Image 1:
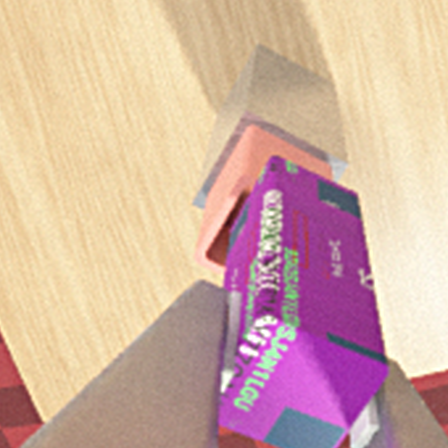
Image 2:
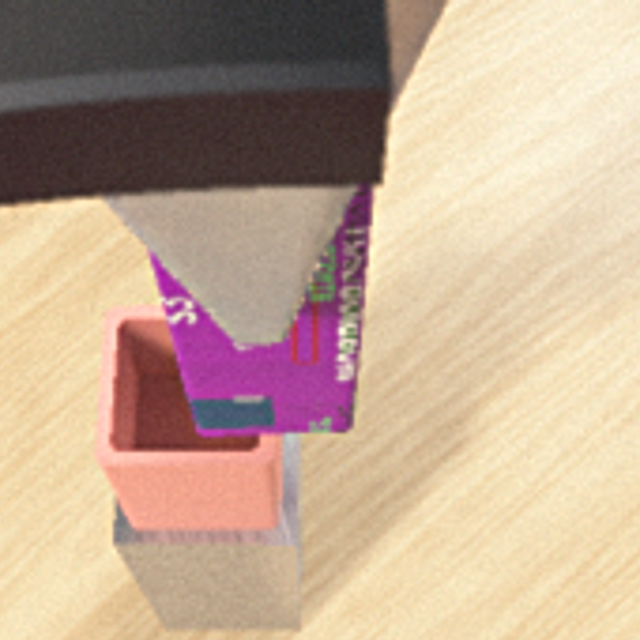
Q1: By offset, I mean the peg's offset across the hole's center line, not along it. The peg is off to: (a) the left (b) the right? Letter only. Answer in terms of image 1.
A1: b

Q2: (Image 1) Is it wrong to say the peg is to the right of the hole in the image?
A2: No

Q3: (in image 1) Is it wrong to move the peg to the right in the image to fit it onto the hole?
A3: Yes

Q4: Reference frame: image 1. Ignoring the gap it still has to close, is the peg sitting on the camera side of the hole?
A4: Yes

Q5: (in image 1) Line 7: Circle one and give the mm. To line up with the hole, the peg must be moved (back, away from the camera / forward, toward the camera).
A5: Back, away from the camera, 11 mm

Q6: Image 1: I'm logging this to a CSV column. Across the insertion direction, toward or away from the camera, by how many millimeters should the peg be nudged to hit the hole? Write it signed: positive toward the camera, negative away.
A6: -11

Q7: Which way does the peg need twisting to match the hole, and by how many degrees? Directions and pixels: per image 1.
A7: Clockwise, 2°

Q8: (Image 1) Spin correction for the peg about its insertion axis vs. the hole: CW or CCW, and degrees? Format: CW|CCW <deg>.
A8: CW 2
